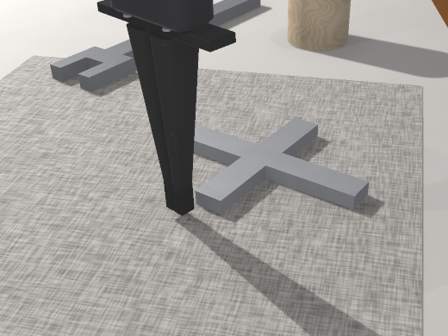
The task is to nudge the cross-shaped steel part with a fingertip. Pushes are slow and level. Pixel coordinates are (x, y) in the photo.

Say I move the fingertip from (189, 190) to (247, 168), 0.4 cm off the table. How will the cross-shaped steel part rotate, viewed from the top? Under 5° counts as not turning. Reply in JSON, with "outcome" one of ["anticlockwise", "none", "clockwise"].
{"outcome": "anticlockwise"}
